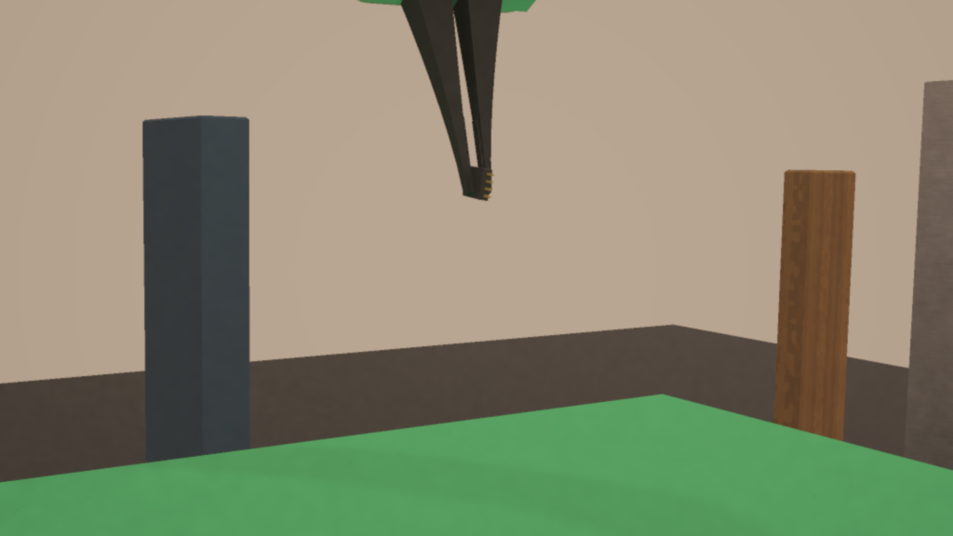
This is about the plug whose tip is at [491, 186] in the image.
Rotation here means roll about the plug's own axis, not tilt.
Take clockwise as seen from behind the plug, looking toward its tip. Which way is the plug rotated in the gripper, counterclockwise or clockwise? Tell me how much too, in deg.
counterclockwise, 7 degrees
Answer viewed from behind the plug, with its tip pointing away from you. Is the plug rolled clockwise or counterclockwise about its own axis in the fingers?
counterclockwise
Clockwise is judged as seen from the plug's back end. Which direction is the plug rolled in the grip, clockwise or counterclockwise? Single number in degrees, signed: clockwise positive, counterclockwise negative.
-7
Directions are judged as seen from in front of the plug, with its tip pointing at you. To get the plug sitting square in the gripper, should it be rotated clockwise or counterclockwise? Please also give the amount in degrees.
counterclockwise, 7 degrees
